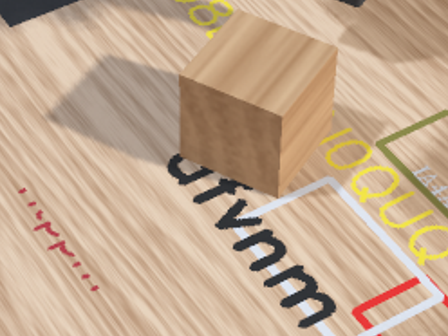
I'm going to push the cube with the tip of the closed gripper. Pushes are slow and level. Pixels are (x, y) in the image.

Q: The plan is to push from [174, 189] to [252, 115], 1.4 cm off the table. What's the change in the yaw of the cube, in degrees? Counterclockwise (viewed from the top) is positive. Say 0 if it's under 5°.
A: 0
